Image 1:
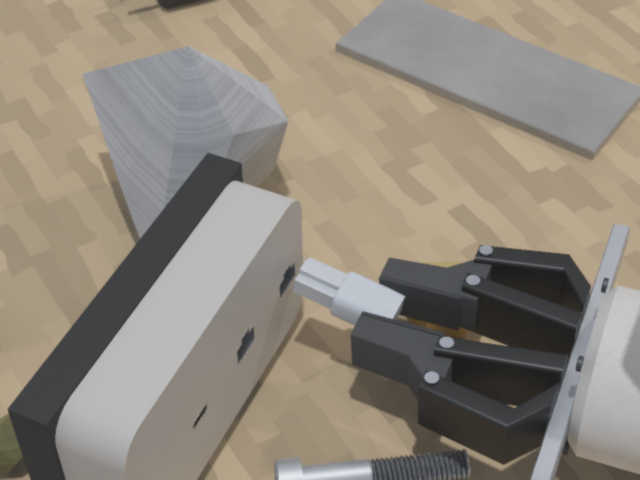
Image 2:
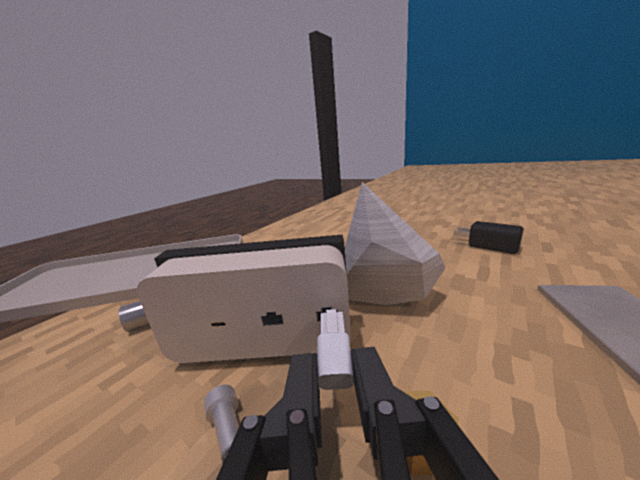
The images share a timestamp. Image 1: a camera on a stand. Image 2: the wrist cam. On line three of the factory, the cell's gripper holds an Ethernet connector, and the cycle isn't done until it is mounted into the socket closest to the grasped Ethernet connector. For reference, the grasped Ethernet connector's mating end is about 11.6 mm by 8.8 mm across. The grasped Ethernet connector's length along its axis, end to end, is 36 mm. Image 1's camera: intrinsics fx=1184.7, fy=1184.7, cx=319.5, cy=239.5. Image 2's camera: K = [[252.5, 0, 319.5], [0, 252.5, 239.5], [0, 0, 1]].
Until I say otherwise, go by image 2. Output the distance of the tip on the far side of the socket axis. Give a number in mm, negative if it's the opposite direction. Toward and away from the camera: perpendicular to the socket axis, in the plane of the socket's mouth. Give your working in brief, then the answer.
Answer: Image 2: tip at [332, 316], socket at [327, 316]
Image 1: tip at [300, 274], socket at [287, 280]
Let g be the gap along the axis, d the offset away from image 2's camera, and s the offset to the right in image 2
s ≈ 2.6 mm
In image 2 it looks 0.4 mm out along the axis: 0.62 g + 0.79 d - 0.01 s = 0.4
In image 1 it looks 3.6 mm out along the axis: 0.95 g + 0.23 d + 0.2 s = 3.6
Solving: g = 3.8 mm, d = -2.5 mm
Answer: -2.5
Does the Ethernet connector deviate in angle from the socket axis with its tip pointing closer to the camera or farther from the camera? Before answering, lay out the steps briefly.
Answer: If it were straight, the Ethernet connector would be seen about 38° from end-on
It's seen about 47° from end-on
Its rear end leans 47 - 38 = 9° farther from the camera, so its tip points closer to the camera
Answer: closer
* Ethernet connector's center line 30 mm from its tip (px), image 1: [379, 310]
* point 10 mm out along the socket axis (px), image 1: [313, 289]
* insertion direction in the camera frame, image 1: [-0.91, -0.30, 0.29]
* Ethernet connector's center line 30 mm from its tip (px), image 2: [335, 368]
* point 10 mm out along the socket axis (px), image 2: [327, 328]
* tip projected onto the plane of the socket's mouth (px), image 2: [331, 312]
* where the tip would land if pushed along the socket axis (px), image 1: [290, 270]
